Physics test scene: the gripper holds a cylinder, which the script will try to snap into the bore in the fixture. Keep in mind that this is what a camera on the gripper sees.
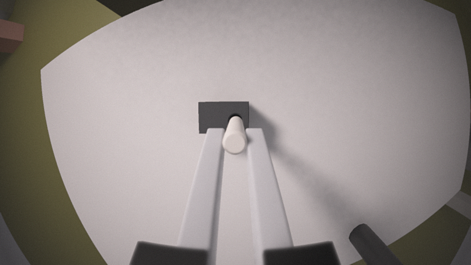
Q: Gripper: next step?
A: It's lined up and straight, so push it straight in.
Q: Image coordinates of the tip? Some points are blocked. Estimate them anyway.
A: (236, 122)
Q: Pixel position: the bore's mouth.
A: (235, 121)
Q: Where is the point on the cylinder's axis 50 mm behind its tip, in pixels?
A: (235, 130)
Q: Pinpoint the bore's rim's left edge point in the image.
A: (229, 121)
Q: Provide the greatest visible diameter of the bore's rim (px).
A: 13 px
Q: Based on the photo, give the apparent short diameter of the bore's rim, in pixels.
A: 13 px
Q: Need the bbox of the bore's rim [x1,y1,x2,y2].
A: [229, 114, 242, 127]
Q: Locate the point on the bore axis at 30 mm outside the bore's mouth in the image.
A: (235, 124)
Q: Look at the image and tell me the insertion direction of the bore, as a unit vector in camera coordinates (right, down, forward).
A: [0.00, -0.17, 0.99]
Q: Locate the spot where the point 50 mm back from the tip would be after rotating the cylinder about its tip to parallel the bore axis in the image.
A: (236, 130)
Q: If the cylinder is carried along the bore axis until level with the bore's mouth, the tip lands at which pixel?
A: (235, 121)
